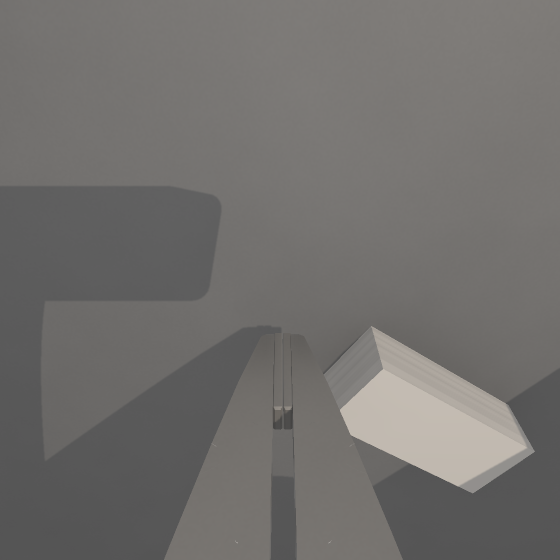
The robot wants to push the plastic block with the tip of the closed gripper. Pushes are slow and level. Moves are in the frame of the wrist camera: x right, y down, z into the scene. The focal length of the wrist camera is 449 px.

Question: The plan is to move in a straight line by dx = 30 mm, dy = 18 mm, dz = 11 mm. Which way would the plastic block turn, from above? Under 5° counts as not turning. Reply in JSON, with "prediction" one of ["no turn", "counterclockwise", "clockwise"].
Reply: {"prediction": "no turn"}
